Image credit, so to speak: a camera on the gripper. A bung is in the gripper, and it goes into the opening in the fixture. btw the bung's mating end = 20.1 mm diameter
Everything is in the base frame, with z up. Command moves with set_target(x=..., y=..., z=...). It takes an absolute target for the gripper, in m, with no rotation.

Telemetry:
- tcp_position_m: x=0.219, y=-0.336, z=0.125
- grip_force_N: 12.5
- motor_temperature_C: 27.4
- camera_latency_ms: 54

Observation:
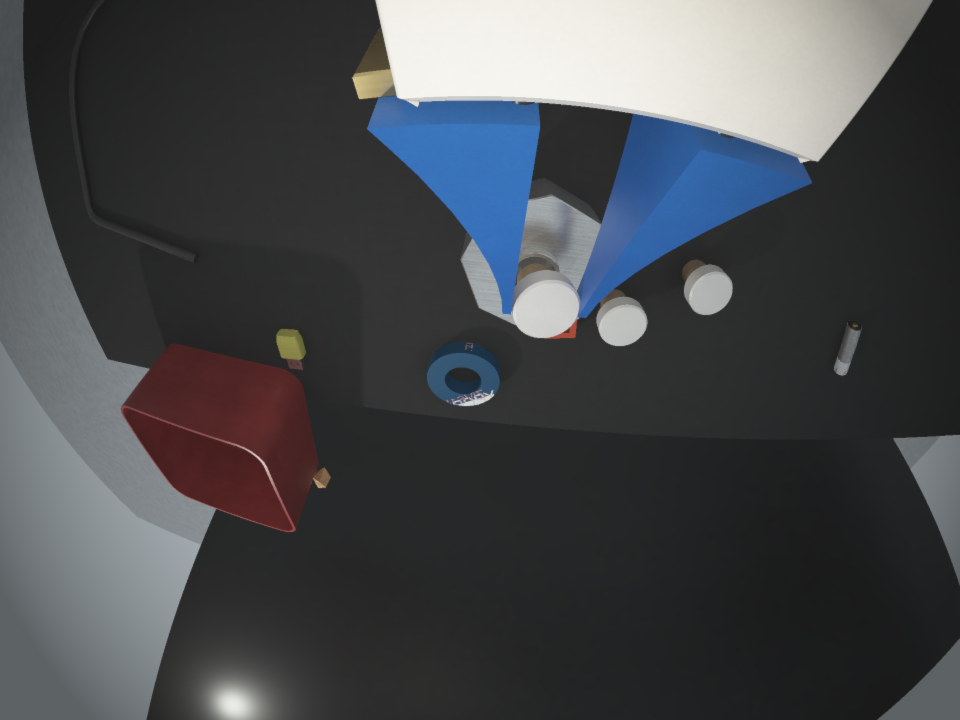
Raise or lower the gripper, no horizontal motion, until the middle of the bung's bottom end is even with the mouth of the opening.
set_target(x=0.219, y=-0.336, z=0.122)
